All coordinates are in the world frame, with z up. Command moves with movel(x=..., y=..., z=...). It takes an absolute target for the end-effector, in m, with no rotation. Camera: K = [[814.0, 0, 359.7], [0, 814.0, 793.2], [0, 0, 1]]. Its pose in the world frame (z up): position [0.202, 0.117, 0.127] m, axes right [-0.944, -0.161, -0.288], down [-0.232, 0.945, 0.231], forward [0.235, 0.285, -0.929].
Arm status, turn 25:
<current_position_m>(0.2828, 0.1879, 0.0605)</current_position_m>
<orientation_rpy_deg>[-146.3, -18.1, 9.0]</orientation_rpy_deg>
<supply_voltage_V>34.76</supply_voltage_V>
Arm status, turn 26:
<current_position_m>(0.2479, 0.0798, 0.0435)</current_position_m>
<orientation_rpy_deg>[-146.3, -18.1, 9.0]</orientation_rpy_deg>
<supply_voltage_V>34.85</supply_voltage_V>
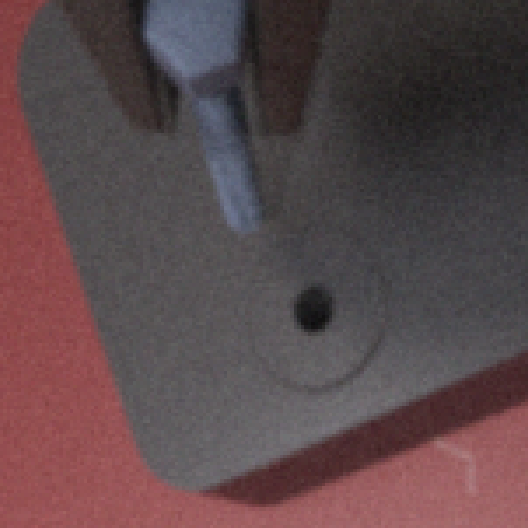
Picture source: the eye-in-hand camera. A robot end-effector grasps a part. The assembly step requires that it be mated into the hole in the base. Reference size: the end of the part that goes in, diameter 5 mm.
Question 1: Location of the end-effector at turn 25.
(0.2828, 0.1879, 0.0605)
